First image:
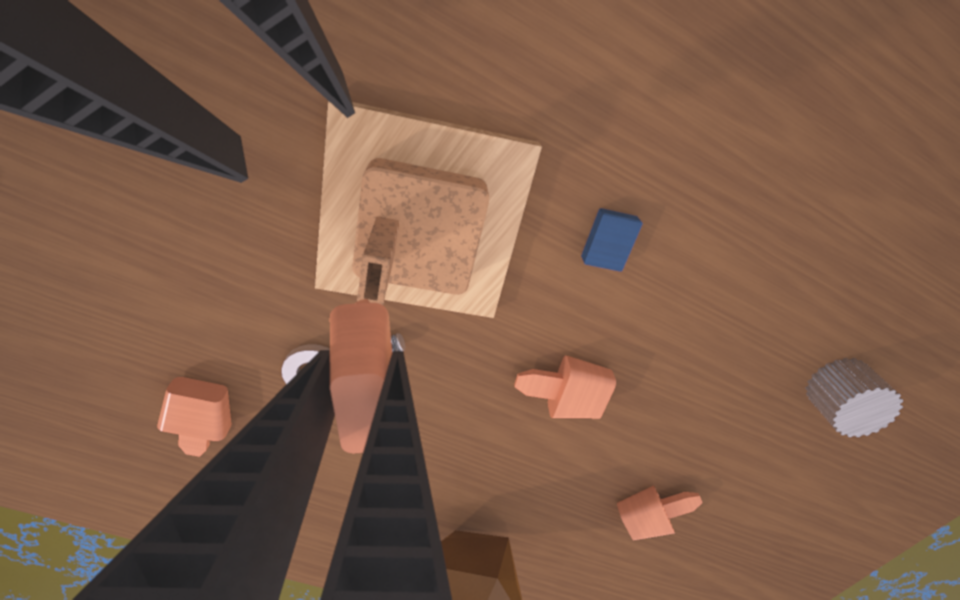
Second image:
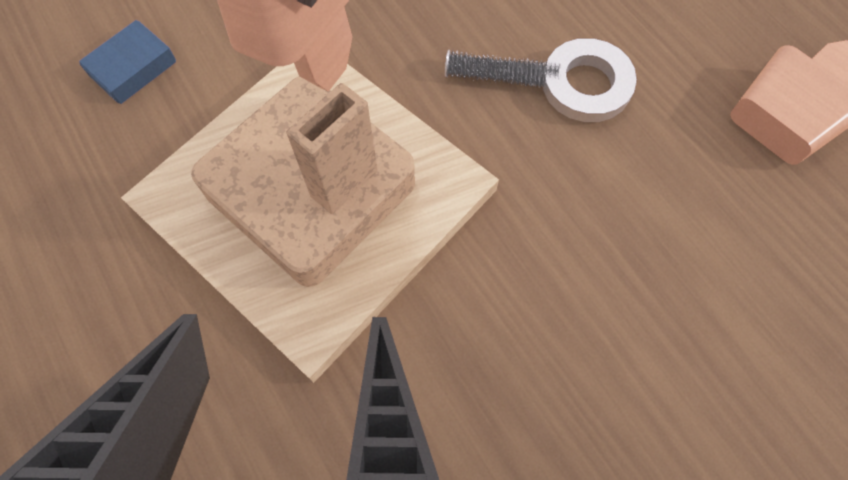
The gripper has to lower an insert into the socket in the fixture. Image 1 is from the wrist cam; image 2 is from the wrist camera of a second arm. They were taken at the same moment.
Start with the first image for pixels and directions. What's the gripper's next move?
Swing the insert's rear end 7.8° to the left, pivoting on its leading end. Roll it 11.7° clockwise, as seen from its rear end. Shift the insert 3 mm toward the viewer. Then push it straight in.

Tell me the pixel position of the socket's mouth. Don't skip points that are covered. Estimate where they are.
(372, 281)

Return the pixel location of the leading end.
(365, 308)

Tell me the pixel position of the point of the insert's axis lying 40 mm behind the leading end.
(362, 412)

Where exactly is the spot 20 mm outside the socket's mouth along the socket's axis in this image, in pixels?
(361, 320)

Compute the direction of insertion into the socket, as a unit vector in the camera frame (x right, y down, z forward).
[-0.03, -0.51, 0.86]

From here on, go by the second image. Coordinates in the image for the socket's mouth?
(327, 116)

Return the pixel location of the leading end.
(333, 78)

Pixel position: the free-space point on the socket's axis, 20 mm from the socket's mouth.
(310, 51)

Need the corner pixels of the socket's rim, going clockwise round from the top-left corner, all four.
(297, 130), (341, 91), (356, 102), (312, 142)

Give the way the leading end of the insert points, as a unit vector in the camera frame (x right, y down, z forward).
[0.10, 0.46, 0.88]

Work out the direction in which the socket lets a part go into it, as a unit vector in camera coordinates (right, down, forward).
[0.00, 0.38, 0.93]

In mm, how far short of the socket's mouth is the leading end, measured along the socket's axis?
10 mm

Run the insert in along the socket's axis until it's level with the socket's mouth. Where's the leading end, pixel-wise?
(339, 107)

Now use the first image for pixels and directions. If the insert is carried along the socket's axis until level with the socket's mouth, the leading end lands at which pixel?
(370, 290)
